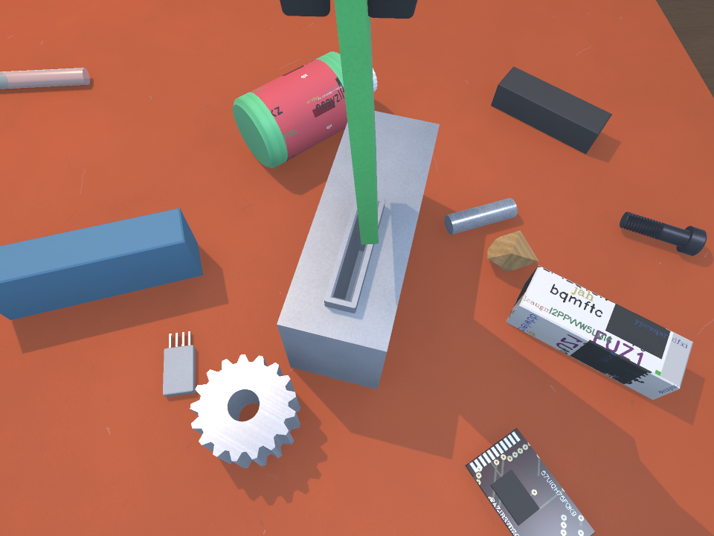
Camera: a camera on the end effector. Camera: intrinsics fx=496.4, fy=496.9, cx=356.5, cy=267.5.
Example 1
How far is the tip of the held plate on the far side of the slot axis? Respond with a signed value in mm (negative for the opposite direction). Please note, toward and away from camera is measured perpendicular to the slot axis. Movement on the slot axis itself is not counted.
10.7
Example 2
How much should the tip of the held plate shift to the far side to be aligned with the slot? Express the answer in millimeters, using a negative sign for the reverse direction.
-10.7
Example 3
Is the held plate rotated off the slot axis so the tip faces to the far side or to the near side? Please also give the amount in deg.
1° to the near side
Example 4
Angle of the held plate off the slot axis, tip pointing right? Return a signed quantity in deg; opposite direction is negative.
5
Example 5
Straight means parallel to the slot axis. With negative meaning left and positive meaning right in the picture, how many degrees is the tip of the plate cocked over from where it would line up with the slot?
5°
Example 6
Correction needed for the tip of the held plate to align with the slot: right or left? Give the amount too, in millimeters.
3.0 mm left
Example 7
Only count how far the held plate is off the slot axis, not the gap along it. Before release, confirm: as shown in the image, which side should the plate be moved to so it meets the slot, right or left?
Left
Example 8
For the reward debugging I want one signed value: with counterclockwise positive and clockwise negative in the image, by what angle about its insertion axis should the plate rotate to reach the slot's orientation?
-14°
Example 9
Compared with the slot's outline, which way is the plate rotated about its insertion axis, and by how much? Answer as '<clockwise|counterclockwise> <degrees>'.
counterclockwise 14
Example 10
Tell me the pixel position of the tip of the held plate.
[369, 192]
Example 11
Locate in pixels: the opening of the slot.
[356, 246]
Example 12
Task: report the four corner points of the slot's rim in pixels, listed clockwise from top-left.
[362, 198], [377, 202], [350, 300], [332, 295]
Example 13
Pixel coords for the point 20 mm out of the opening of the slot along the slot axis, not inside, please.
[358, 212]
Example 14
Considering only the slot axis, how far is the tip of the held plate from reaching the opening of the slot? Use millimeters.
15.6 mm
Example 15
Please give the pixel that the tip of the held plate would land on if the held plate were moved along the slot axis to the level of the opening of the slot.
[366, 220]
